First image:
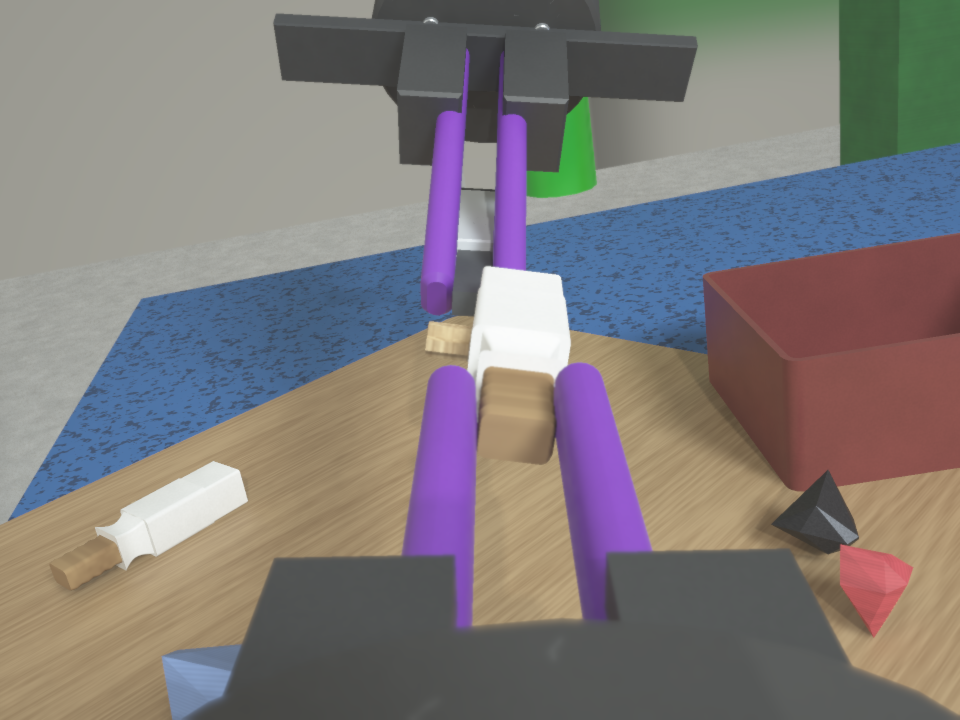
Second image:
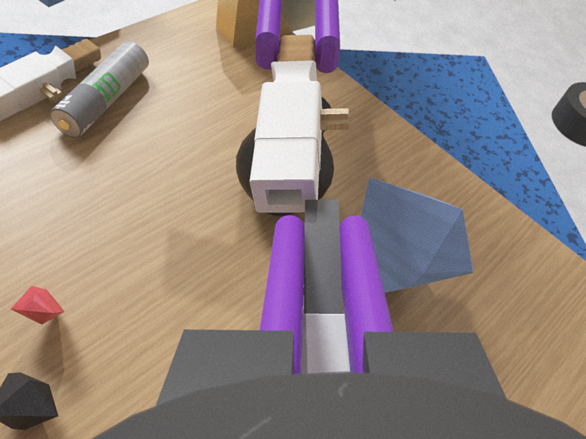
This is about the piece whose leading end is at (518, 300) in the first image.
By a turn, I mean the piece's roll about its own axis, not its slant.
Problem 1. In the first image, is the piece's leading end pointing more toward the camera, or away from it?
Away
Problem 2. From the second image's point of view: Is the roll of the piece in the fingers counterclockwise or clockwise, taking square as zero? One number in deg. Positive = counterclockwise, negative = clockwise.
+8.1
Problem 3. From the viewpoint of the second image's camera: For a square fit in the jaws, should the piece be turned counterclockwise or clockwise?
Clockwise
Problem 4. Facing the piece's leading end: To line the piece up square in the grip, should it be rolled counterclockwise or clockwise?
Clockwise
